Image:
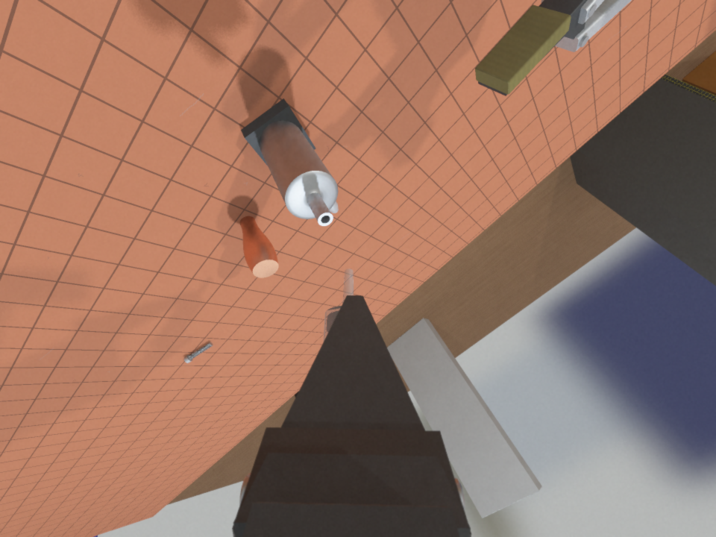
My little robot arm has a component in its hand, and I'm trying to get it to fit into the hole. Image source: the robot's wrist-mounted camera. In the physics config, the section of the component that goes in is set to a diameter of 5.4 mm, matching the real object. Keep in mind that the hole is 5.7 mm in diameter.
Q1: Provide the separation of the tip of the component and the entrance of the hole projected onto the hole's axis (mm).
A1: 40.3 mm
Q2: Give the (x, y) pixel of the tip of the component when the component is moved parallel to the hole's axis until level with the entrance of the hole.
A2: (322, 223)
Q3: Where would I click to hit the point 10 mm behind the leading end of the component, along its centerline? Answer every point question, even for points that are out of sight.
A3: (348, 288)
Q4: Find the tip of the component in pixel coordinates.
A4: (348, 271)
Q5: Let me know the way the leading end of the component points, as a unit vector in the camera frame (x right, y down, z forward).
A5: [0.02, -0.87, 0.50]
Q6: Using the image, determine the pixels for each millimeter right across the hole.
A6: 1.7
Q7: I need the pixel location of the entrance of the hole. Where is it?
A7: (325, 219)
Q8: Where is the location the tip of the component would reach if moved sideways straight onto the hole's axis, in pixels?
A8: (352, 266)
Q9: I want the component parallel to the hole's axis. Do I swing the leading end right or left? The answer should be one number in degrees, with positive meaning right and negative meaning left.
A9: -26
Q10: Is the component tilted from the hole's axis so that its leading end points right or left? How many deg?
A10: right, 26°
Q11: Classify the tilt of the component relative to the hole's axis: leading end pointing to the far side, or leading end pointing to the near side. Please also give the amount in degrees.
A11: near side, 5°
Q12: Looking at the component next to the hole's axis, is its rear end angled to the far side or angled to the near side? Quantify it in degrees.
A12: far side, 5°
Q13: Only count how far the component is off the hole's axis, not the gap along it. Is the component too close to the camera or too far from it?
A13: Too far
